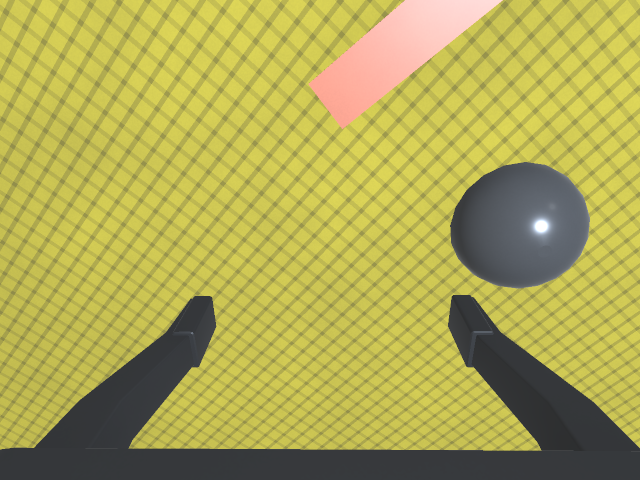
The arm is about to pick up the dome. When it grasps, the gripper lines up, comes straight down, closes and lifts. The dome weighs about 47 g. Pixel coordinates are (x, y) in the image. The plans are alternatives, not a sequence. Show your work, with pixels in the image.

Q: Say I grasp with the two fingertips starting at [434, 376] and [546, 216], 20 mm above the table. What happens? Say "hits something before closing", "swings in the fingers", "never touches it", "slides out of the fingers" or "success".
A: Way in: a finger hits the dome at [557, 222].
Answer: hits something before closing

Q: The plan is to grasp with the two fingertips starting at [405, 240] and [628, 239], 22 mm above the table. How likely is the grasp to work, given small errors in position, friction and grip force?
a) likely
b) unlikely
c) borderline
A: Way in: clear.
The fingers overlap it by 12 mm from their tips.
They meet a corner or a slope.
That's too steep for friction to hold.
Answer: b
